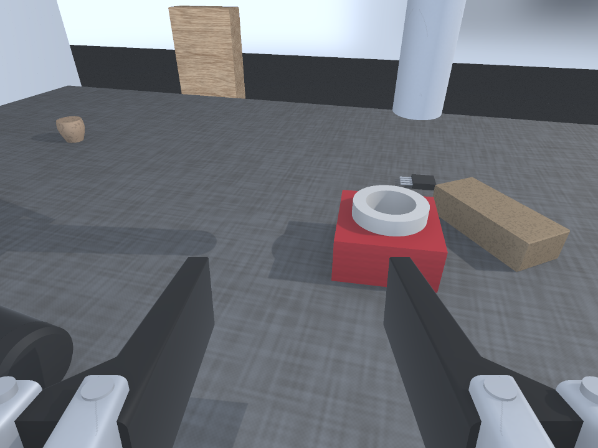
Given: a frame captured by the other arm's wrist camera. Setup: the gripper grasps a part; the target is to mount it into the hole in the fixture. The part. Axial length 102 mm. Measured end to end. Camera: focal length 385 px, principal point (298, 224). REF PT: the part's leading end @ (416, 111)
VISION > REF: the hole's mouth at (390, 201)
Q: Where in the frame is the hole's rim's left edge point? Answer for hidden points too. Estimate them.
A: (366, 198)
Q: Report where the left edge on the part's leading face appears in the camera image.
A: (392, 109)
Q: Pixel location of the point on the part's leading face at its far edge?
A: (417, 103)
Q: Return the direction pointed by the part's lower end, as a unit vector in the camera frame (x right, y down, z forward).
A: [0.01, 0.80, 0.59]
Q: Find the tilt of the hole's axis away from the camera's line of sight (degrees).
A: 62°
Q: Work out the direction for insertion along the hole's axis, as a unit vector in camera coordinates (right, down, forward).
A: [0.00, 0.84, 0.54]
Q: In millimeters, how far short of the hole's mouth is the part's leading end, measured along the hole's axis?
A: 45.2 mm
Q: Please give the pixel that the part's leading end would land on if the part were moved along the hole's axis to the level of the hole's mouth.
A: (401, 203)
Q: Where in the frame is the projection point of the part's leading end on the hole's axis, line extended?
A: (404, 110)
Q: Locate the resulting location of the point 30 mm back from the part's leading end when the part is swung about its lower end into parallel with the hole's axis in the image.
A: (429, 33)
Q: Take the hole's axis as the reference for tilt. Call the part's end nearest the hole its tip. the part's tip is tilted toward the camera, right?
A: no
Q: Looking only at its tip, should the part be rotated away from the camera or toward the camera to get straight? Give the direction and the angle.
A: Toward the camera, 4°
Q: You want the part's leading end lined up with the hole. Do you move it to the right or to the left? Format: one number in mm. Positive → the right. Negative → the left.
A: -5.1
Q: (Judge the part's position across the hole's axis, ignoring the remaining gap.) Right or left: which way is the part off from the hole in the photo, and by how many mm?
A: Right, 5.1 mm
